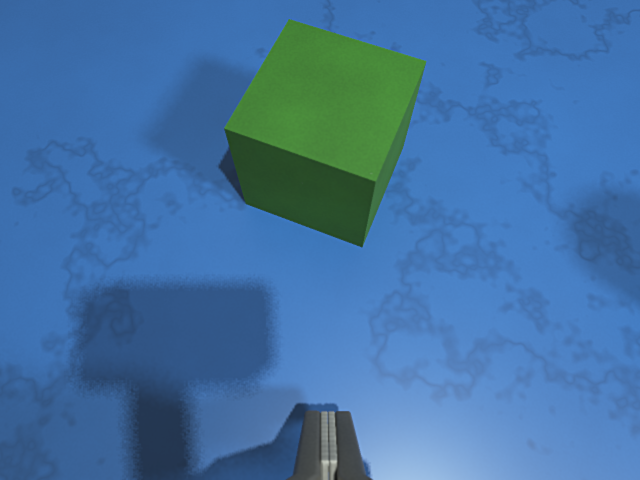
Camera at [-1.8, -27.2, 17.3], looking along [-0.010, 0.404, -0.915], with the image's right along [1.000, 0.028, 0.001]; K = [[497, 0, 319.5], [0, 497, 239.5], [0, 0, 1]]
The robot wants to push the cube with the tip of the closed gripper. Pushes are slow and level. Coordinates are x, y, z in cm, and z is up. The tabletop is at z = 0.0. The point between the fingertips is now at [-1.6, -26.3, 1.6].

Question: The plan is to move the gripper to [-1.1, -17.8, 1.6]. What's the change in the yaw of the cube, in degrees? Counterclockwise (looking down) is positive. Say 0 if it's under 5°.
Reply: 22
